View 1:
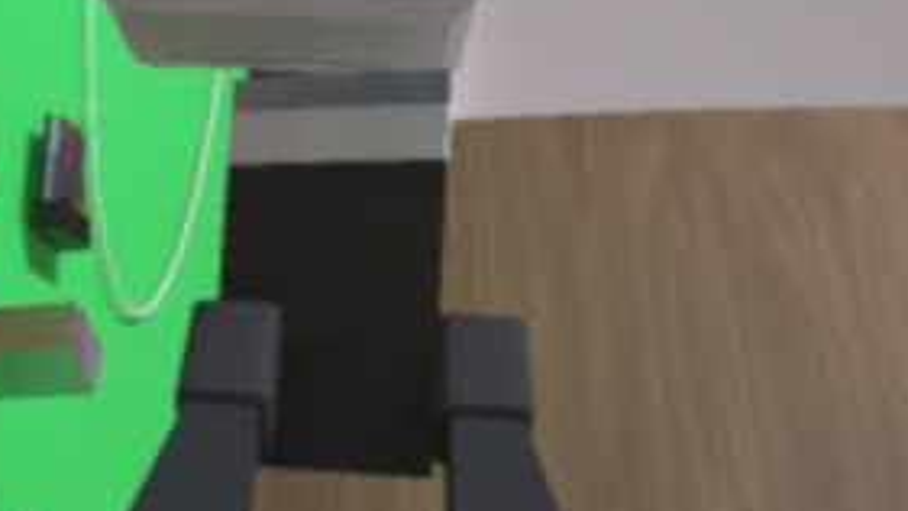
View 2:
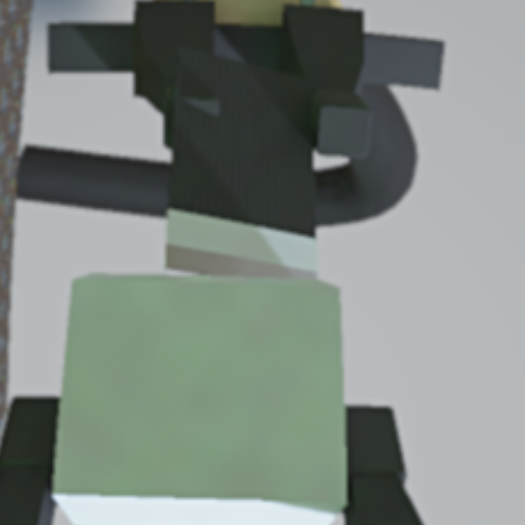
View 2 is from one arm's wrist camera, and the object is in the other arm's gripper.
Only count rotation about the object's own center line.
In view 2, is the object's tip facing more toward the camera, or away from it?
toward
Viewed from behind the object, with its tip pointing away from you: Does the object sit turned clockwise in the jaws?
no
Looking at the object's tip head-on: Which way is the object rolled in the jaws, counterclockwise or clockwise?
clockwise
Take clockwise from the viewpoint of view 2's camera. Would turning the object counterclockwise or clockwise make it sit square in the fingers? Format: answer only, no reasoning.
counterclockwise
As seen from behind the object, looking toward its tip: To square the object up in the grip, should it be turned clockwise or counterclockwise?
clockwise
